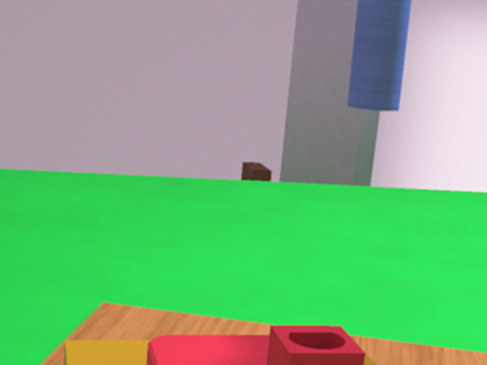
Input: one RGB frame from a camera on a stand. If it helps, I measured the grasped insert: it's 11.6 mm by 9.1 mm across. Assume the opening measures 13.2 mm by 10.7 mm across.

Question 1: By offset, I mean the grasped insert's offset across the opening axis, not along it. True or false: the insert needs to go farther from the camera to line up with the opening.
False

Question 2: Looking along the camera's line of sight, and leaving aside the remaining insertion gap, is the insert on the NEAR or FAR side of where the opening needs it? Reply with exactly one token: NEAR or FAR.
FAR
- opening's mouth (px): (316, 338)
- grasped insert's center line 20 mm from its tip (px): (382, 15)
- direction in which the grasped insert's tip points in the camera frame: [-0.08, 0.96, 0.26]

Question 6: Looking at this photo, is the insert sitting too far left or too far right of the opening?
It's sitting too far right.

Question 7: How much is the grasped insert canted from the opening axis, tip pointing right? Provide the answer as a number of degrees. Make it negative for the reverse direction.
1
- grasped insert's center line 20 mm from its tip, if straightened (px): (384, 15)
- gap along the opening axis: 51.6 mm
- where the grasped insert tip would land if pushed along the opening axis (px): (345, 325)
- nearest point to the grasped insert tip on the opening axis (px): (343, 109)
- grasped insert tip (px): (373, 107)
